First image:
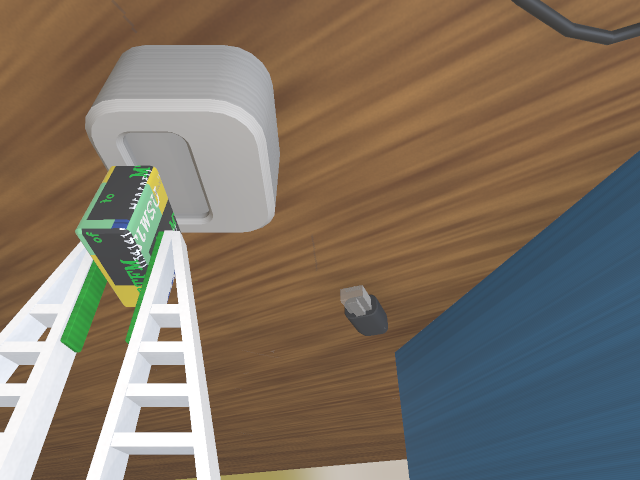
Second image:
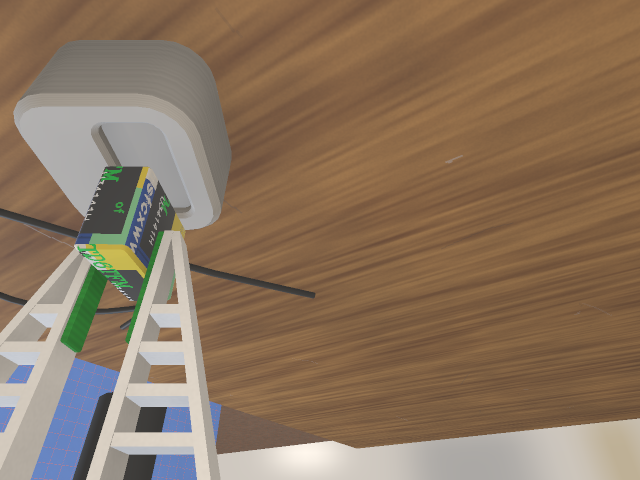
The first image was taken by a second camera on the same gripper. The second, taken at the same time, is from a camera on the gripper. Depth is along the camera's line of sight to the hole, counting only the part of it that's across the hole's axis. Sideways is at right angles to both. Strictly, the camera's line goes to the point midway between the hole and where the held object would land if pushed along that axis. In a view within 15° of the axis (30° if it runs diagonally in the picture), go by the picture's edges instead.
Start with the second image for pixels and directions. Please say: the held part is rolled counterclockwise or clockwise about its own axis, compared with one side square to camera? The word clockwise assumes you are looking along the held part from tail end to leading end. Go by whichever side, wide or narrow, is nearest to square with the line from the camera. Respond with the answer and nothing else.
counterclockwise
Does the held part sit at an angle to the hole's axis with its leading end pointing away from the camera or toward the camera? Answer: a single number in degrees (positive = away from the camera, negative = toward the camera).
-5
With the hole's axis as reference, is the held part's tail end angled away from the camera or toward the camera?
away
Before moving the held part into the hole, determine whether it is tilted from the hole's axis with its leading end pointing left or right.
left
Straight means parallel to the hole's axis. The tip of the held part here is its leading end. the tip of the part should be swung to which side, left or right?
right
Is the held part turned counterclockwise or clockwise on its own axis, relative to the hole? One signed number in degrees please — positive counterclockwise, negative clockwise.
0
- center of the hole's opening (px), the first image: [169, 183]
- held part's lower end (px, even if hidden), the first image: [151, 207]
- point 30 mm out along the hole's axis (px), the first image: [139, 279]
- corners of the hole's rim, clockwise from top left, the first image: [116, 135], [181, 135], [211, 221], [160, 221]
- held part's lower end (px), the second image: [150, 201]
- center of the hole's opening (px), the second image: [148, 176]
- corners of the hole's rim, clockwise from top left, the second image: [91, 126], [157, 126], [193, 215], [141, 215]
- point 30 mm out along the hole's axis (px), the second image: [112, 273]
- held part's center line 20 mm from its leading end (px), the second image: [129, 273]
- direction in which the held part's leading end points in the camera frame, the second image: [0.01, -0.85, 0.52]
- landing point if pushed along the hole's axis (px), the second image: [158, 177]
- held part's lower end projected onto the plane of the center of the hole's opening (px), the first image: [159, 183]
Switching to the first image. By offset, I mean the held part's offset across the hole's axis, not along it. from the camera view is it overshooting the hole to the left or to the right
to the left
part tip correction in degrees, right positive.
-2
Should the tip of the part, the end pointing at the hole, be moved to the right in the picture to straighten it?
No
